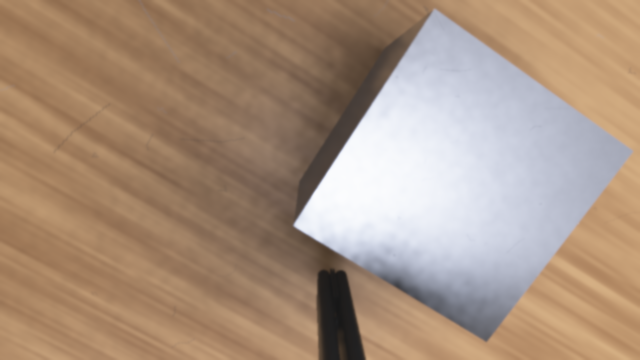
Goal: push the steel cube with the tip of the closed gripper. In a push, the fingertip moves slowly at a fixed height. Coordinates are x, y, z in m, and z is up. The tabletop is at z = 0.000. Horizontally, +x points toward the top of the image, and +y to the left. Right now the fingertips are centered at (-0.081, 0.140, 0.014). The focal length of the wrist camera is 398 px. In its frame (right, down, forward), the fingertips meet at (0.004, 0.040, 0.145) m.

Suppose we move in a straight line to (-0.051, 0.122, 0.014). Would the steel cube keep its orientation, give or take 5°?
Yes.
